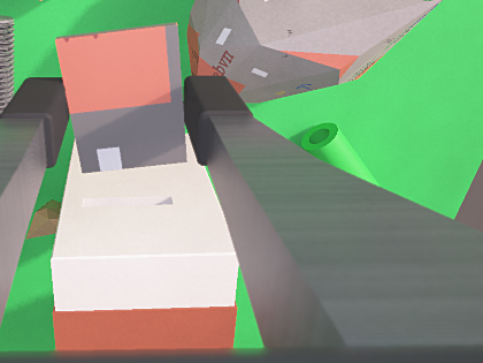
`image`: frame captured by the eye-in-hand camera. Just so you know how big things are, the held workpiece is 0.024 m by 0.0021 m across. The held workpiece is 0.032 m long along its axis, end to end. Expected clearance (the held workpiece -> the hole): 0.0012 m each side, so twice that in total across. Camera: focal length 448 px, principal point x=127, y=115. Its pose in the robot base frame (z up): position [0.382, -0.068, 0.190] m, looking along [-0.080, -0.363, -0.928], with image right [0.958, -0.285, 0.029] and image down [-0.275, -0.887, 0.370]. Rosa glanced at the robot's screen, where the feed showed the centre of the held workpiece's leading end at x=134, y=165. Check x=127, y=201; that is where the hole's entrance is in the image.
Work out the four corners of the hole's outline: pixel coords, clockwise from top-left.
x=83, y=198, x=171, y=196, x=173, y=204, x=82, y=206

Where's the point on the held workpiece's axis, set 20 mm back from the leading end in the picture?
x=123, y=86

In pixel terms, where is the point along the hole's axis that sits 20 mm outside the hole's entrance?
x=126, y=139

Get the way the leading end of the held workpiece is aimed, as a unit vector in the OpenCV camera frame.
[0.12, 0.88, 0.46]

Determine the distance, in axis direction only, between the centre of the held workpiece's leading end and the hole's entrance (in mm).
23.6

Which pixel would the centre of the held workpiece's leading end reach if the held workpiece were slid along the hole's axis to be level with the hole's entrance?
x=134, y=250

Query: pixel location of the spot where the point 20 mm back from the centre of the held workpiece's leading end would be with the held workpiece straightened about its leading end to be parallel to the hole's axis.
x=133, y=82

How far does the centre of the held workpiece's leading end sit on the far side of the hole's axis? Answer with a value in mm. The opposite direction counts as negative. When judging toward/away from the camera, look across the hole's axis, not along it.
-22.1

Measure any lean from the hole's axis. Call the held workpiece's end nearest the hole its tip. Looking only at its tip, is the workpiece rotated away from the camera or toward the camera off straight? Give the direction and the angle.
Away from the camera, 6°

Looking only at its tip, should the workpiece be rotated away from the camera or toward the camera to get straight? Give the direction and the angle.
Toward the camera, 6°

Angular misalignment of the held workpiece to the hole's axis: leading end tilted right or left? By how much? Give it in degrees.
6 degrees right

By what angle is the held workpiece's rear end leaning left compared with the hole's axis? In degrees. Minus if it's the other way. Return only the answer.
6

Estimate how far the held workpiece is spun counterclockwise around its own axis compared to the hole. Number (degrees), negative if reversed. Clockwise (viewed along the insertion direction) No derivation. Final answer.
-1

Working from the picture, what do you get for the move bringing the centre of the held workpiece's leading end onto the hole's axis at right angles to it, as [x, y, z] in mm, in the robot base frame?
[-1.1, 0.3, -22.1]

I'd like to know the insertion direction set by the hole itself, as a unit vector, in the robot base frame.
[-0.28, -0.96, 0.00]

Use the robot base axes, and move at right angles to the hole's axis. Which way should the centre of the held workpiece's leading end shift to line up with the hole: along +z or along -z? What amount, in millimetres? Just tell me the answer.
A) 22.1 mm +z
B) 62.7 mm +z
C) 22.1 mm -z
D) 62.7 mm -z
C

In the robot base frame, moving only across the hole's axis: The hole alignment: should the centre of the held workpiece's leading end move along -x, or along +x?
-x

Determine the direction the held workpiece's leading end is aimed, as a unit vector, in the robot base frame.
[-0.16, -0.98, -0.10]
